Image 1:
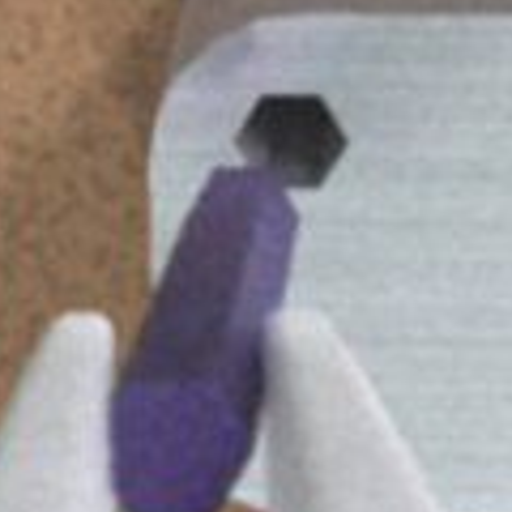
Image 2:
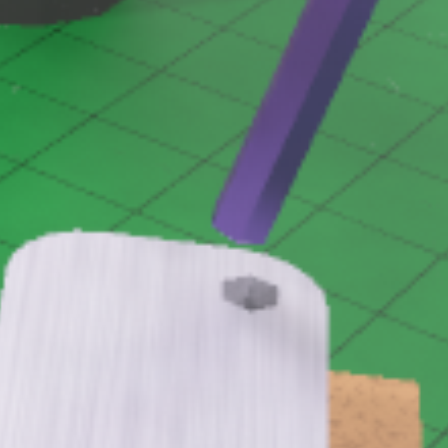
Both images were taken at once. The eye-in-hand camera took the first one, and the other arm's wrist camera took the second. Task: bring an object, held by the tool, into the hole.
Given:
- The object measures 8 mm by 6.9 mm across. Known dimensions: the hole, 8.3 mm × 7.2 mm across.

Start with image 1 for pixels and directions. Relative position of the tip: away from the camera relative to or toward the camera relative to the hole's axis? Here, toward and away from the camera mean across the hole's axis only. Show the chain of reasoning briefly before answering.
Image 1: tip at [243, 215], hole at [291, 141]
Image 2: tip at [238, 227], hole at [250, 293]
Let g be the gap along the axis, d the offset away from image 1's camera, and s the offset to the right in image 1
s ≈ -2.6 mm
In image 1 it looks 5.5 mm out along the axis: 0.37 g + 0.93 d + 0.01 s = 5.5
In image 2 it looks 7.7 mm out along the axis: 0.85 g + 0.04 d - 0.53 s = 7.7
Solving: g = 7.3 mm, d = 3.0 mm
=> away

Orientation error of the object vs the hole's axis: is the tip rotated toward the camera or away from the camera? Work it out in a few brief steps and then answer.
If it were straight, the object would be seen about 23° from end-on
It's seen about 10° from end-on
Its rear end leans 23 - 10 = 13° toward the camera, so its tip points away from the camera
=> away

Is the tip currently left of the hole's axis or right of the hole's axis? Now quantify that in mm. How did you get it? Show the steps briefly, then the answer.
Tip at [243, 215], hole at [291, 141]
Gap along the axis ≈ 7.3 mm
Pushed straight in, it lands at [249, 175]
Its miss has a component of 36.2 px left
Scale that way ≈ 14.07 px/mm
Offset = 36.2 / 14.07 = 2.6 mm
=> left, 2.6 mm
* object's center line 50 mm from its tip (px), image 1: [195, 371]
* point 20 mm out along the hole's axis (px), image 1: [275, 255]
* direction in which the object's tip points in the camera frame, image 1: [0.08, -0.25, 0.97]
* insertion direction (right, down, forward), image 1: [0.09, -0.46, 0.88]
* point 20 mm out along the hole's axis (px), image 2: [273, 153]
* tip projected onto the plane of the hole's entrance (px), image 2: [230, 277]
